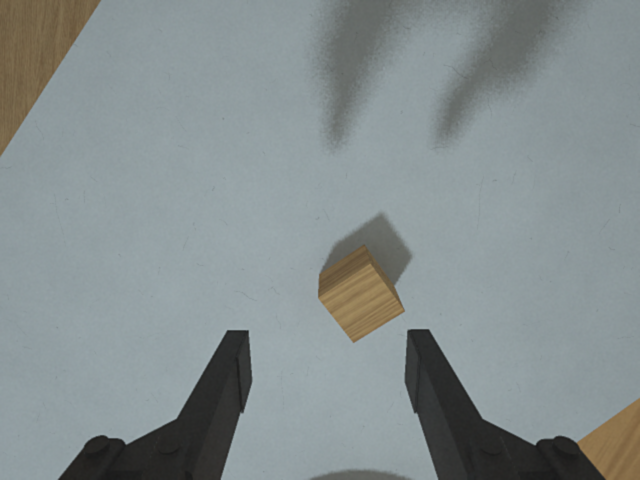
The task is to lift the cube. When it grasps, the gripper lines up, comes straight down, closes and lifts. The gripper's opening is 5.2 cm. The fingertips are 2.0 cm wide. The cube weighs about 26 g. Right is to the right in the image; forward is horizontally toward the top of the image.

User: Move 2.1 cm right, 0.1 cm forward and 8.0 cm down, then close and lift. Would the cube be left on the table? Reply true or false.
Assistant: true

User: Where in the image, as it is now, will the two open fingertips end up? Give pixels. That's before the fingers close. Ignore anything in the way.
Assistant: (318, 268) and (416, 267)
